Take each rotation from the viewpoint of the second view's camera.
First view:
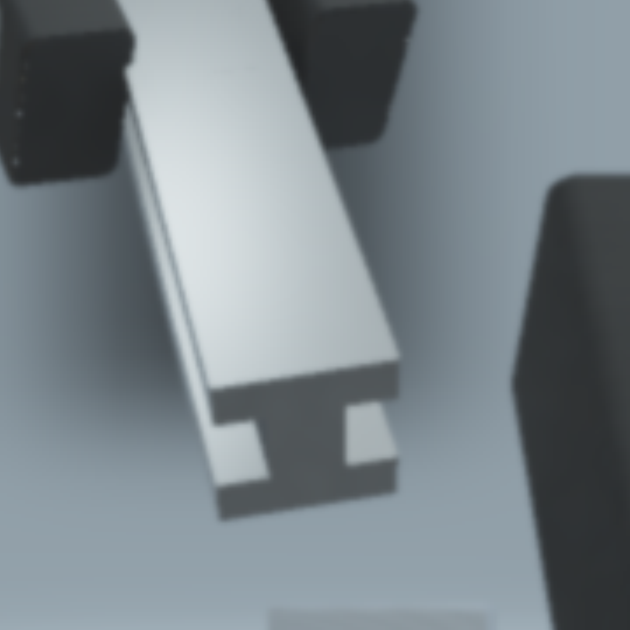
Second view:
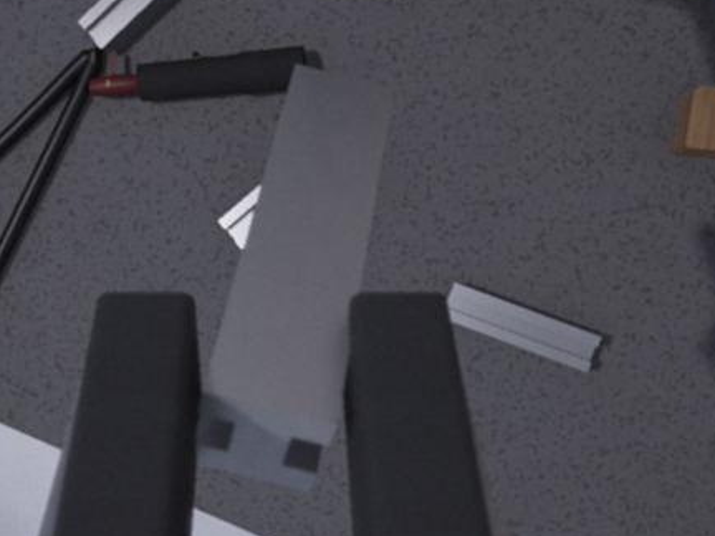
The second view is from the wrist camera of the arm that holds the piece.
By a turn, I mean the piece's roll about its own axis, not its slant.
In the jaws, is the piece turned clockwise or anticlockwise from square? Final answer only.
Clockwise

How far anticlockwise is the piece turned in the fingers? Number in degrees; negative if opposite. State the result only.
-9

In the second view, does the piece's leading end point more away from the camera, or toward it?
Away
